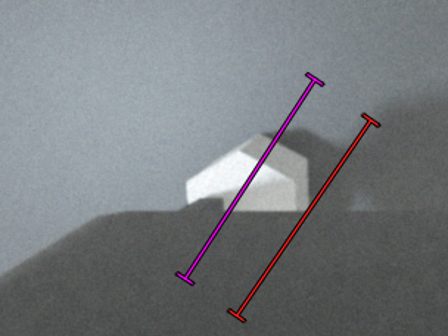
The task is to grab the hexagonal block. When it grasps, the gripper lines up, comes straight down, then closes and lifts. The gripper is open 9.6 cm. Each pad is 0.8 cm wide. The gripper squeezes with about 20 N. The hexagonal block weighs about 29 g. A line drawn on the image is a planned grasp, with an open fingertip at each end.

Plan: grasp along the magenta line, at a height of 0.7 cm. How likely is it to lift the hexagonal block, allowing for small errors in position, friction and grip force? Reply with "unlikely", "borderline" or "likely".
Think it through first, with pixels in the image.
Open fingertips: [185, 278] and [314, 79]
Way in: clear.
The fingers overlap it by 2.1 cm from their tips.
Width at the pads: 3.6 cm
Once gripped, the pads press on it about 5° from head-on.
Weight: about 29 g
Center of mass: [253, 197], 0.5 cm horizontally from the middle of where it's gripped
The pads can hold that.
Answer: likely
